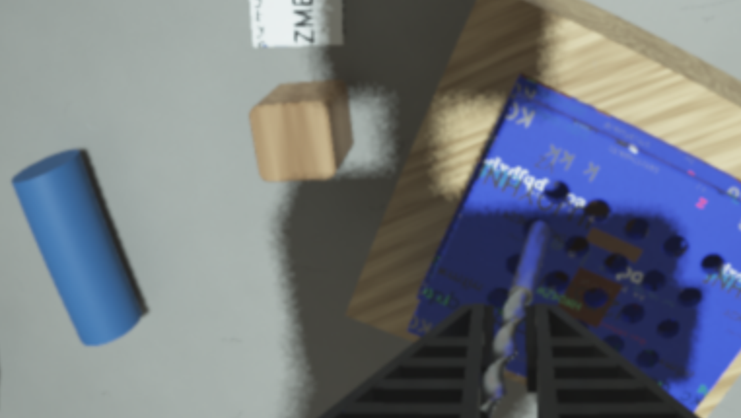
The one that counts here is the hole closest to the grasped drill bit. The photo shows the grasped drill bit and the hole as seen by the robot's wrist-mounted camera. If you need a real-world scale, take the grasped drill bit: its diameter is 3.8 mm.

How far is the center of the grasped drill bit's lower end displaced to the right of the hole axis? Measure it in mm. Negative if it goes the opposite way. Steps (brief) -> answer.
Leading end at [540, 229], hole at [536, 230]
Gap along the axis ≈ 2.6 mm
Pushed straight in, it lands at [540, 223]
Its miss has a component of 3.7 px to the right
Scale that way ≈ 5.24 px/mm
Offset = 3.7 / 5.24 = 0.7 mm
=> 0.7
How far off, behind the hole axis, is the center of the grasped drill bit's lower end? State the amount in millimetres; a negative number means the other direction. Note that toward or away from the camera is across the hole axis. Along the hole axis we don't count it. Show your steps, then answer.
Leading end at [540, 229], hole at [536, 230]
Gap along the axis ≈ 2.6 mm
Pushed straight in, it lands at [540, 223]
Its miss has a component of 7.4 px toward the viewer
Scale that way ≈ 4.68 px/mm
Offset = 7.4 / 4.68 = 1.6 mm
=> -1.6
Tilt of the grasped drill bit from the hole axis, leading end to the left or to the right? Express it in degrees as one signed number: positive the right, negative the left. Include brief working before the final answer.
Leading end at [540, 229]
50 mm back along its center line: [490, 397]
If it were straight, that would be at [536, 399]
The difference has a component of 45.6 px to the left
At about 7.56 px/mm, that's 45.6 / 7.56 = 6.0 mm
Its back end leans asin(6.0 / 50) = 7° that way, so its leading end points to the right
=> 7
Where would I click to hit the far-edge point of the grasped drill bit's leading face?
[540, 238]
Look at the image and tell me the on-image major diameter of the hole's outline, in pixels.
25 px
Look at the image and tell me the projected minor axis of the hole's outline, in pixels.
23 px
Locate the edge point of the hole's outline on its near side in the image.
[537, 218]
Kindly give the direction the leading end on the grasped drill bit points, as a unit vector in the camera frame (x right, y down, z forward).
[0.17, -0.57, 0.80]
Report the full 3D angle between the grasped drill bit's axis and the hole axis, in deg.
7°
